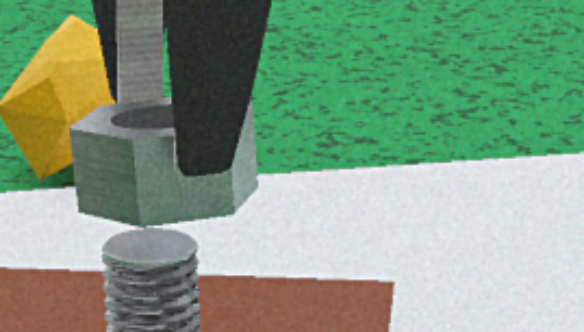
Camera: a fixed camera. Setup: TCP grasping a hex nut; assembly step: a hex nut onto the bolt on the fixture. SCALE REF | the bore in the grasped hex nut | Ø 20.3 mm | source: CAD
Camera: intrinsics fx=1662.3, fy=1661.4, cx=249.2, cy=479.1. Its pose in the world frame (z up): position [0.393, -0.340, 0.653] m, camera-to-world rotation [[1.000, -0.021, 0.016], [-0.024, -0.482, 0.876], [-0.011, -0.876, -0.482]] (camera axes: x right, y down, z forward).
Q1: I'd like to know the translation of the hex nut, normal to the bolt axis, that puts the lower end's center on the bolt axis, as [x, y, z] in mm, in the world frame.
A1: [-4.2, -1.7, 0.0]
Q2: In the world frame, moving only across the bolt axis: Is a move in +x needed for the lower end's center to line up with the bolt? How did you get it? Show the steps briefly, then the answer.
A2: Move right ≈ -4.3 mm, along [1.00, 0.04, 0.00]
Move away from the camera ≈ -1.6 mm, along [-0.04, 1.00, 0.00]
x: -4.3 × 1.0 + -1.6 × -0.04 = -4.2 mm
=> No
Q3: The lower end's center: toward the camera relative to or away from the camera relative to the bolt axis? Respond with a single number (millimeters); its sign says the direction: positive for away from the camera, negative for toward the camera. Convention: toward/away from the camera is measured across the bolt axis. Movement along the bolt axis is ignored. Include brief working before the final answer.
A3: Lower end at (169, 201), bolt at (149, 243)
Gap along the axis ≈ 8.3 mm
Pushed straight on, it lands at (170, 240)
Its miss has a component of 2.8 px away from the camera
Scale that way ≈ 1.76 px/mm
Offset = 2.8 / 1.76 = 1.6 mm
=> 1.6
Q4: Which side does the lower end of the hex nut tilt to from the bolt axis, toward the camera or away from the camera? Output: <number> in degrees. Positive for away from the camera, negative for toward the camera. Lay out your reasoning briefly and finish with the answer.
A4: Lower end at (169, 201)
10 mm back along its center line: (165, 151)
If it were straight, that would be at (167, 152)
The difference has a component of 1.0 px away from the camera
At about 1.56 px/mm, that's 1.0 / 1.56 = 0.6 mm
Its tail end leans asin(0.6 / 10) = 3° that way, so its lower end points toward the camera
=> -3
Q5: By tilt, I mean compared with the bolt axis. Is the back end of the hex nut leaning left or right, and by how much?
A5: Left, 3°
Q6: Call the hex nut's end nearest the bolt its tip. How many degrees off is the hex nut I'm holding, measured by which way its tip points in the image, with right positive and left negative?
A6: 3°
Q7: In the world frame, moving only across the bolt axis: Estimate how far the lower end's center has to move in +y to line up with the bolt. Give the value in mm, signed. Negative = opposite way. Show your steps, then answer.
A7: Move right ≈ -4.3 mm, along [1.00, 0.04, 0.00]
Move away from the camera ≈ -1.6 mm, along [-0.04, 1.00, 0.00]
y: -4.3 × 0.04 + -1.6 × 1.0 = -1.8 mm
=> -1.8
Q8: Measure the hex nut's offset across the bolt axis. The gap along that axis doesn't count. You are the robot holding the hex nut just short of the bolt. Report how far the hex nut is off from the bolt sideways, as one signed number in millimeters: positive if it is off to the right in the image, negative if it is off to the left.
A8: +4.3 mm
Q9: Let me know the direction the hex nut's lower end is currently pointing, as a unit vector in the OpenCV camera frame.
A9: [0.06, 0.90, 0.43]
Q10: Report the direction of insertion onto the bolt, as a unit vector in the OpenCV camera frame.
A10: [0.01, 0.88, 0.48]
